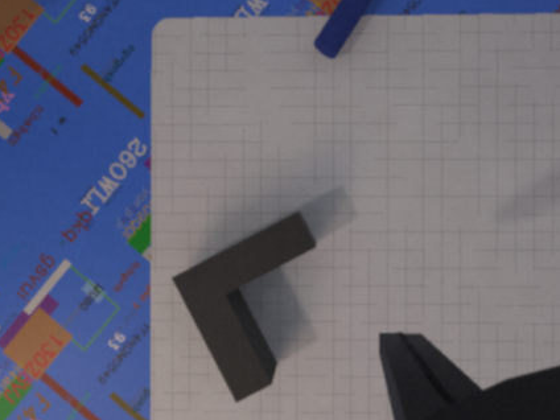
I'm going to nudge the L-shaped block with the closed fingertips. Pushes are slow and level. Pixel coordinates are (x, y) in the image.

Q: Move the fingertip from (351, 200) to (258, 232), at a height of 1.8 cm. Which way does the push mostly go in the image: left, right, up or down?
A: left

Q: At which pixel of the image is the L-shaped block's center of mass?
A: (243, 292)

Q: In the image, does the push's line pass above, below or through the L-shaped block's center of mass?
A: Above it

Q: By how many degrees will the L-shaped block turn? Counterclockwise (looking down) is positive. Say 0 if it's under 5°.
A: 19
